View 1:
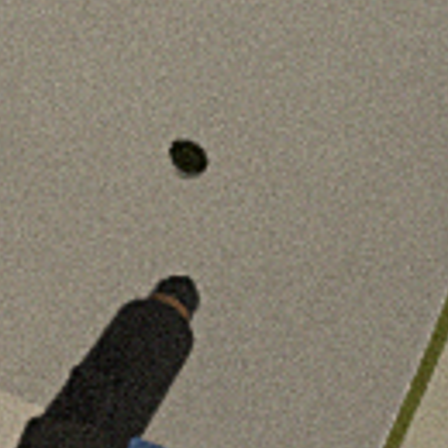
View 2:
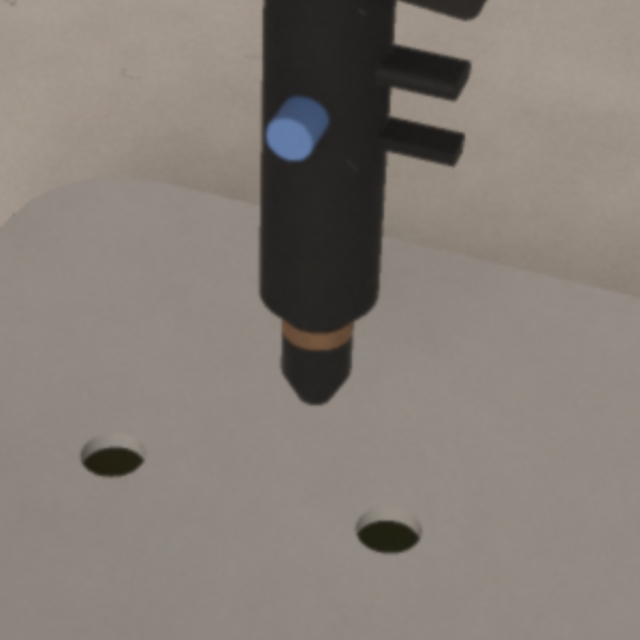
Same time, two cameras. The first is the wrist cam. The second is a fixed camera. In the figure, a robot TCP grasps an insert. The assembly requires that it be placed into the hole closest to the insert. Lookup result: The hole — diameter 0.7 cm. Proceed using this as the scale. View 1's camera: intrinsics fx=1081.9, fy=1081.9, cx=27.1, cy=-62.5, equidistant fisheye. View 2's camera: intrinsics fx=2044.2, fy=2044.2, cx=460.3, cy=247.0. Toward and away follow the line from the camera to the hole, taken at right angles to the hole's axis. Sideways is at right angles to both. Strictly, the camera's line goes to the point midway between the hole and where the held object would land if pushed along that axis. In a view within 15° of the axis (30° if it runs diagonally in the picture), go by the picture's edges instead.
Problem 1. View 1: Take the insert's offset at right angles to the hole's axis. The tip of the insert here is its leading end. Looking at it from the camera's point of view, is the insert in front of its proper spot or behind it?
behind
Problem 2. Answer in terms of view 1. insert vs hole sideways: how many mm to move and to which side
10.2 mm, left
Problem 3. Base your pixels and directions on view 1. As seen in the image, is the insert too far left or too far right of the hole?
Too far right
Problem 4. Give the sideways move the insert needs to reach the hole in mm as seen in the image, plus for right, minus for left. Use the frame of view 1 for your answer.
-10.2 mm
